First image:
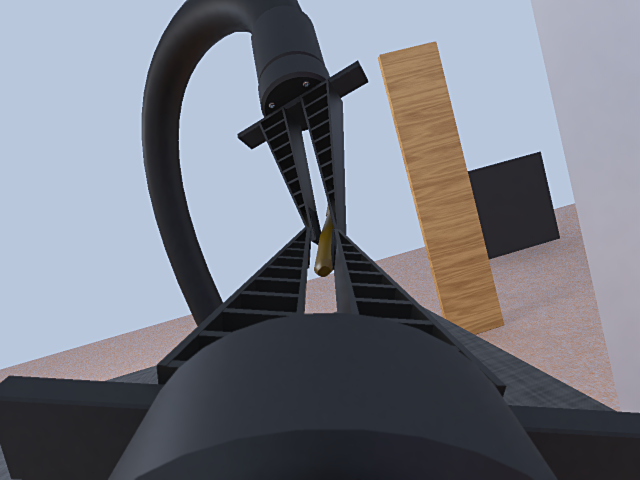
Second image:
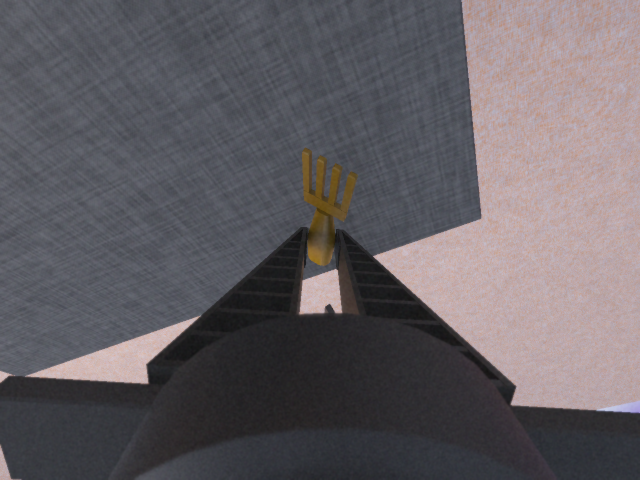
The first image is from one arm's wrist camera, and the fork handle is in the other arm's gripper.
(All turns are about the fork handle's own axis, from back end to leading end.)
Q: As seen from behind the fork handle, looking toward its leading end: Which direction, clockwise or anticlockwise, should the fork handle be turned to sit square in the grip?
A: Anticlockwise

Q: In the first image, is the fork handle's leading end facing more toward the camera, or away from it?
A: Toward

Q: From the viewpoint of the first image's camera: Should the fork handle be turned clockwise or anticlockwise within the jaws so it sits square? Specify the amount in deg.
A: 26° clockwise
